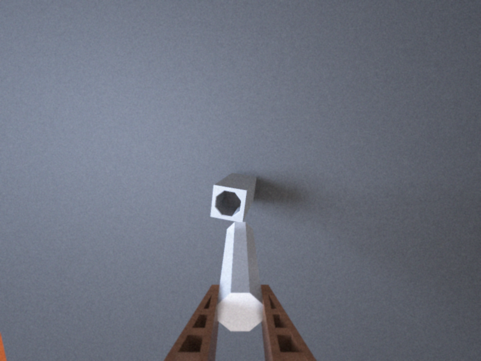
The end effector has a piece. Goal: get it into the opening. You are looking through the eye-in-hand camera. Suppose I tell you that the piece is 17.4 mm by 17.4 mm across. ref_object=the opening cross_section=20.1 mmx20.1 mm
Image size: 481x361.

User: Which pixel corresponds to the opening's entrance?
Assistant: (228, 203)
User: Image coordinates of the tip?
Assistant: (240, 234)
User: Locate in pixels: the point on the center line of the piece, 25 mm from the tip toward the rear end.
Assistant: (240, 254)
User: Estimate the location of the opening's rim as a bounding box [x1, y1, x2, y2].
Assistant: [215, 191, 240, 216]
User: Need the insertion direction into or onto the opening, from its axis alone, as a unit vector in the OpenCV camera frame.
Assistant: [0.19, -0.18, 0.96]
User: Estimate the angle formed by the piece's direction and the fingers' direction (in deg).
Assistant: 0
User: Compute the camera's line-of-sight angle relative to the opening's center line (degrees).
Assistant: 22
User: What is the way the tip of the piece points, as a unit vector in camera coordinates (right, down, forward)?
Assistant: [0.00, -0.22, 0.98]
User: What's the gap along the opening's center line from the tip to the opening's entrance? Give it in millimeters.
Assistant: 25.9 mm
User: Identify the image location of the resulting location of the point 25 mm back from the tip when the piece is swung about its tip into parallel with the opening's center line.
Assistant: (231, 252)
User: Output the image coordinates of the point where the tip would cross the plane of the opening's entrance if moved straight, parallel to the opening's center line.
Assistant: (246, 220)
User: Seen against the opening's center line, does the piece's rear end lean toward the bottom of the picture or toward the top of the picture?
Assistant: down
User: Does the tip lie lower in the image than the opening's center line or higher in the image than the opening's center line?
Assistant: lower
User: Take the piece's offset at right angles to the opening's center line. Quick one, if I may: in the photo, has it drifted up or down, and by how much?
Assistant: Down, 12.7 mm
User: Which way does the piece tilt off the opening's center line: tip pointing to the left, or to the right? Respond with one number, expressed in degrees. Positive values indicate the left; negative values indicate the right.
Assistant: 11
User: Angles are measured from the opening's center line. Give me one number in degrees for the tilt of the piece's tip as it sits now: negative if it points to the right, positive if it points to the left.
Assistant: +11°
